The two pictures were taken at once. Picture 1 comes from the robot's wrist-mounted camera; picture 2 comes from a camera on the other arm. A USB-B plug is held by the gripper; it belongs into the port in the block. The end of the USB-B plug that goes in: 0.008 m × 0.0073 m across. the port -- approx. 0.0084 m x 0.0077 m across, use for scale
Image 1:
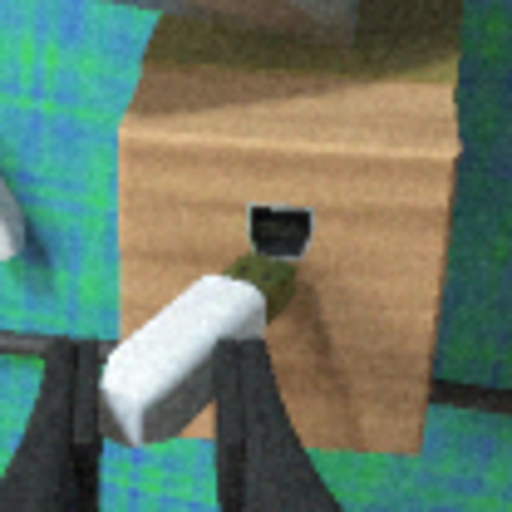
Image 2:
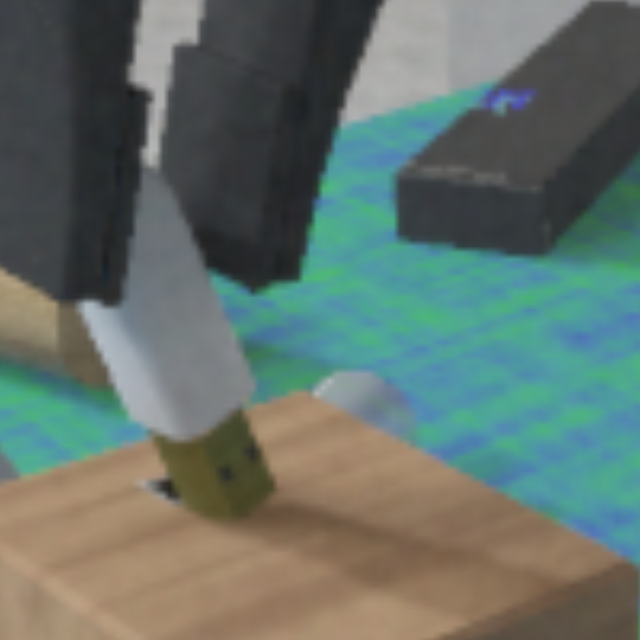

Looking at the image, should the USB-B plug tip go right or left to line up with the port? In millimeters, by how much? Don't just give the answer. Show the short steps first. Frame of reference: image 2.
Tip at x=236, y=497, port at x=202, y=487
Gap along the axis ≈ 1.8 mm
Pushed straight in, it lands at x=236, y=513
Its miss has a component of 34.1 px right
Scale that way ≈ 9.98 px/mm
Offset = 34.1 / 9.98 = 3.4 mm
Final answer: 3.4 mm left
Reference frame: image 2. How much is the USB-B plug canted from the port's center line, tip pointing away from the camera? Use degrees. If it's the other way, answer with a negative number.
10
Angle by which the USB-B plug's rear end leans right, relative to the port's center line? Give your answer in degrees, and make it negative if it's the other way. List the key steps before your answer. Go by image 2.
Tip at x=236, y=497
20 mm back along its center line: x=165, y=337
If it were straight, that would be at x=235, y=310
The difference has a component of 70.4 px left
At about 10.46 px/mm, that's 70.4 / 10.46 = 6.7 mm
Its rear end leans asin(6.7 / 20) = 20° that way, so its tip points right
Final answer: -20
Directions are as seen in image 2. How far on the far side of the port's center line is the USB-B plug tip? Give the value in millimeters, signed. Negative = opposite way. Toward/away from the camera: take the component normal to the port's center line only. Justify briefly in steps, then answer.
Image 2: tip at x=236, y=497, port at x=202, y=487
Image 1: tip at x=270, y=280, port at x=279, y=232
Let g be the gap along the axis, d the offset away from image 2's camera, and s the offset to the right in image 2
s ≈ 3.4 mm
In image 2 it looks -1.1 mm out along the axis: 0.9 g + 0.44 d = -1.1
In image 1 it looks 6.9 mm out along the axis: 0.5 g - 0.74 d + 0.45 s = 6.9
Solving: g = 1.7 mm, d = -6.1 mm
Final answer: -6.1
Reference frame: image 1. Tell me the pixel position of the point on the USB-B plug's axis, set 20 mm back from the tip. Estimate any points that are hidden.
x=203, y=341
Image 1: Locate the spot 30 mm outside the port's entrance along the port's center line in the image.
x=262, y=353
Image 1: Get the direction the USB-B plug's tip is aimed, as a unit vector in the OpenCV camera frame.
[0.51, -0.23, 0.83]
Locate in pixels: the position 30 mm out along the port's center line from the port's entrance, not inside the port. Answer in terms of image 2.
x=200, y=209
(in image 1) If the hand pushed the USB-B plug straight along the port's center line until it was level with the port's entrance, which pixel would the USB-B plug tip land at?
x=271, y=273
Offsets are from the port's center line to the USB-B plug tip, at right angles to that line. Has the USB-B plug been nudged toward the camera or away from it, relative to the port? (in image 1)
Away from it
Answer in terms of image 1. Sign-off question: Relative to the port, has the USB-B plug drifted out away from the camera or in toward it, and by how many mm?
Out away from the camera, 7.0 mm
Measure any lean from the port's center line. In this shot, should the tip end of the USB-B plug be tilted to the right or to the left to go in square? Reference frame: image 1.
It should be tilted to the left.
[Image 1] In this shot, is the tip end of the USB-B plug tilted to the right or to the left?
It's tilted to the right.
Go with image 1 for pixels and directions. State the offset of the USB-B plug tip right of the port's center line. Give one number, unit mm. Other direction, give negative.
-0.3
